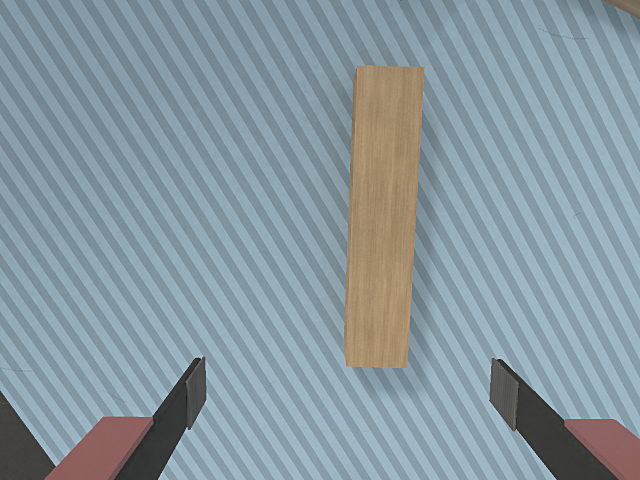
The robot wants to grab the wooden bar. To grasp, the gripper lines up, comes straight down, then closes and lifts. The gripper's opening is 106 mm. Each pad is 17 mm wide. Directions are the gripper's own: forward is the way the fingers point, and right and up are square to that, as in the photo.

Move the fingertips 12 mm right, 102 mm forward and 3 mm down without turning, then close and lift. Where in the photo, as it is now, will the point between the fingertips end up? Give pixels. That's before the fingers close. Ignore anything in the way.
(357, 308)

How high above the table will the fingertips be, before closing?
3 mm

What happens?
It's held firmly, and lifts cleanly.
